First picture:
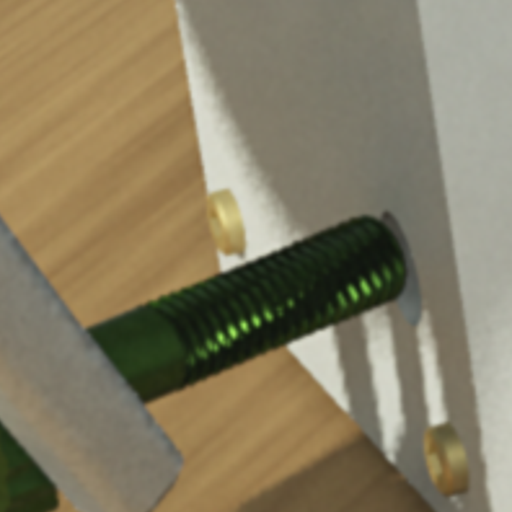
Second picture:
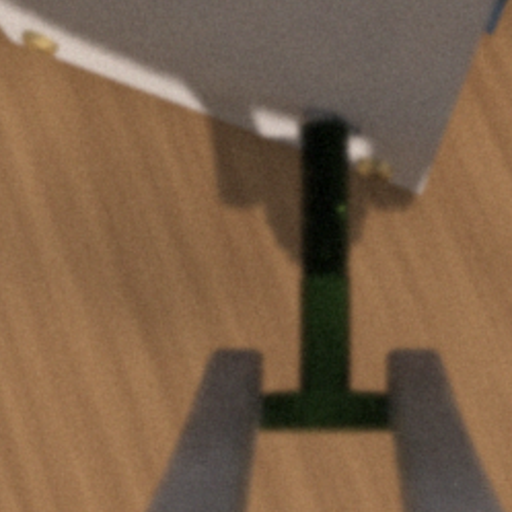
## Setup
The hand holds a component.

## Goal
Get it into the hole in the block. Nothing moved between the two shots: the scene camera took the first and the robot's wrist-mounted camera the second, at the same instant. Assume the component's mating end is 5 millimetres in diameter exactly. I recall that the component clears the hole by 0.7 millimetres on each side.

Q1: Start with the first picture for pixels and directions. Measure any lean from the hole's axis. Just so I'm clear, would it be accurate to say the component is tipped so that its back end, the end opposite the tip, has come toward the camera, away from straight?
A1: Yes
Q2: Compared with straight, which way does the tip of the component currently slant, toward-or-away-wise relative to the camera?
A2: Away from the camera
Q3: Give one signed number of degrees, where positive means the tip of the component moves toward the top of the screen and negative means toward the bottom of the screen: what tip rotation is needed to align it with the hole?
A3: -6
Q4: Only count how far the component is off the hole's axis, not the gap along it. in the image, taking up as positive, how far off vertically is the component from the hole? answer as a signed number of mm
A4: +1 mm
